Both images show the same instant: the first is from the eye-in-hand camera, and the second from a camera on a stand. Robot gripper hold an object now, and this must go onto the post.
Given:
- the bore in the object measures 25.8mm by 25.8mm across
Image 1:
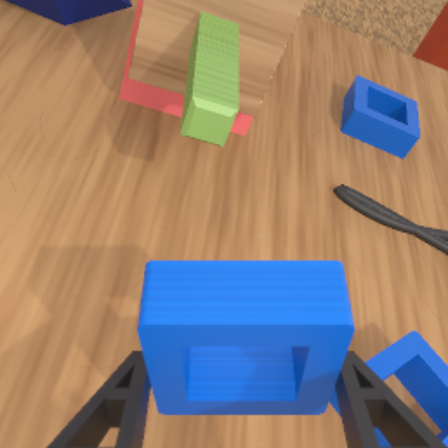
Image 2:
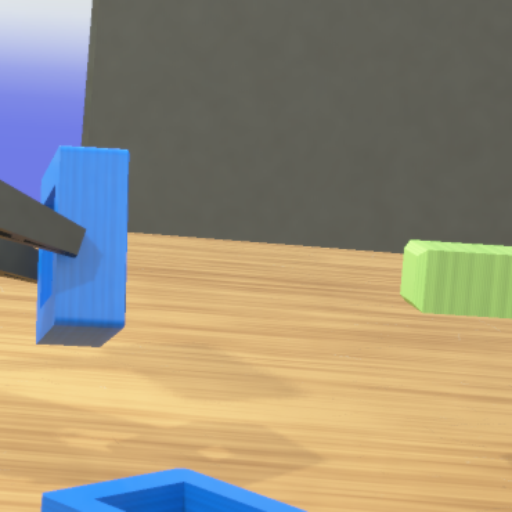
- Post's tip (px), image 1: (208, 126)
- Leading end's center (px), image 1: (242, 315)
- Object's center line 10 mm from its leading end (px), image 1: (243, 352)
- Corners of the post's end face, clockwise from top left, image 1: (196, 106), (230, 116), (219, 144), (186, 135)
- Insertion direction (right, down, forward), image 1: [0.01, -0.77, 0.63]
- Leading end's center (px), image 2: (114, 251)
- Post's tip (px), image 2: (408, 275)
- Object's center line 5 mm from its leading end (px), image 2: (93, 250)
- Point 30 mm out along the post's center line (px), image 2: (288, 267)
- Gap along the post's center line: 74.4 mm
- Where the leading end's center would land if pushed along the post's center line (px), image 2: (421, 271)
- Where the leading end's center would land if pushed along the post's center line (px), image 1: (241, 128)
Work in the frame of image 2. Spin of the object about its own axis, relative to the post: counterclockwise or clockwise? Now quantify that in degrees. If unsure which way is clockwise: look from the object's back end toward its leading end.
19 deg counterclockwise
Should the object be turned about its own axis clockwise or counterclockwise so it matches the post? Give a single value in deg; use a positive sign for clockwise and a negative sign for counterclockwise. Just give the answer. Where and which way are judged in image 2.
+19
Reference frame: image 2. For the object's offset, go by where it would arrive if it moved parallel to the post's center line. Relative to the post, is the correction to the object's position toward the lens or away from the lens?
Away from the lens
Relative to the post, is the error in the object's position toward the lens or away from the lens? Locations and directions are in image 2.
Toward the lens
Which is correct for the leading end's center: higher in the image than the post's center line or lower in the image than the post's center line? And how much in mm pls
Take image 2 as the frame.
1.1 mm higher
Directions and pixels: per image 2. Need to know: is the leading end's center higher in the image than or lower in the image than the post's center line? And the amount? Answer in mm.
1.1 mm higher
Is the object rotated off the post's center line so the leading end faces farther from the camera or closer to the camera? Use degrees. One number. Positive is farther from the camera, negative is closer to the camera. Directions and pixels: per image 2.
+1
